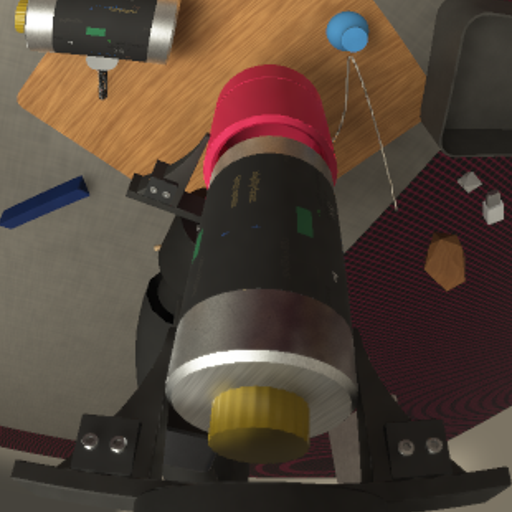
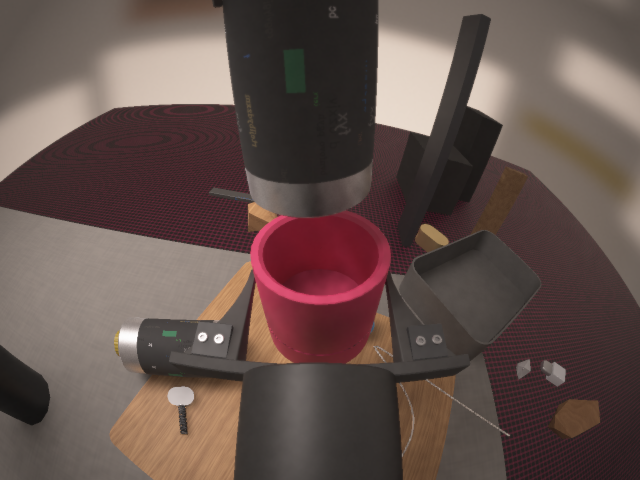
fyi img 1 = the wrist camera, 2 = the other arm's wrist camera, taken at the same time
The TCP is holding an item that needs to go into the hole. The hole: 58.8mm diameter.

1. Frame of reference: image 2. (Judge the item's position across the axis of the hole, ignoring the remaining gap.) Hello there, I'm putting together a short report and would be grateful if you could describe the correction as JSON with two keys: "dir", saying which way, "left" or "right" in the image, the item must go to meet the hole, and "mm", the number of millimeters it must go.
{"dir": "right", "mm": 5}
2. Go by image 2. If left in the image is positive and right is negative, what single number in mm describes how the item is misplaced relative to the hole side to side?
+5 mm
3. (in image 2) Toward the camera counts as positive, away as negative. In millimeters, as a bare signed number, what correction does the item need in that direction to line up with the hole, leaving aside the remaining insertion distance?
11
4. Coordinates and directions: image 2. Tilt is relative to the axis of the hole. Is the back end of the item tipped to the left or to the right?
left
